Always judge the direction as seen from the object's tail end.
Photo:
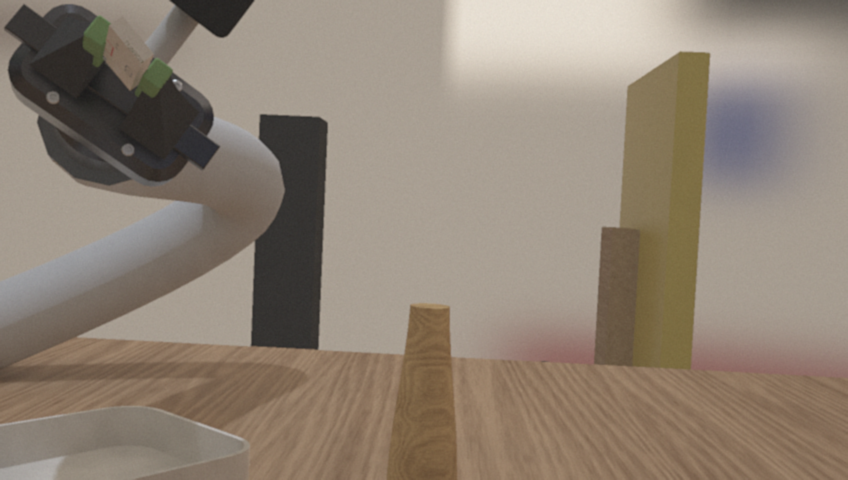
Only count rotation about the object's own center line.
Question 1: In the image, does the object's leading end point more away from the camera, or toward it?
Toward
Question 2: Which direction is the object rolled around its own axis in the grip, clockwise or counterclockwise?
Counterclockwise
